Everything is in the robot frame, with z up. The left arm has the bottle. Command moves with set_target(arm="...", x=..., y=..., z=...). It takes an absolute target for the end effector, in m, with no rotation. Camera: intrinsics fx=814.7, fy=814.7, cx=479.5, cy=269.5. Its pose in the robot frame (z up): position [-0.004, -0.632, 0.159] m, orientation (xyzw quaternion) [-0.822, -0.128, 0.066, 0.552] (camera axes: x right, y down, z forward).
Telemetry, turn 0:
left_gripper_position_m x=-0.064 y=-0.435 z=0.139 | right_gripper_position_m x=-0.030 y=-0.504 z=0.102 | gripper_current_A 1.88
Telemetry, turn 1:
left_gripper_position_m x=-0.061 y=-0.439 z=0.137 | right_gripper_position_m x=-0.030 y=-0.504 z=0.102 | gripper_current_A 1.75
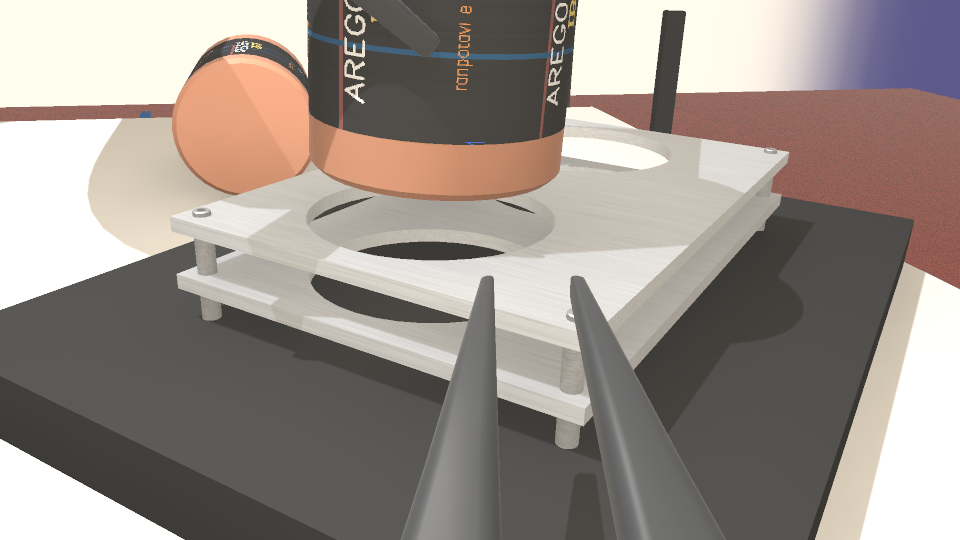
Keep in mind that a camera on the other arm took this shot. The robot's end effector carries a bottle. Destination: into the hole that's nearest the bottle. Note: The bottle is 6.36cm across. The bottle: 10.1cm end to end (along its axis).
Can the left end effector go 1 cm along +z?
set_target(arm="left", x=-0.061, y=-0.439, z=0.147)
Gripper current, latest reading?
1.75 A
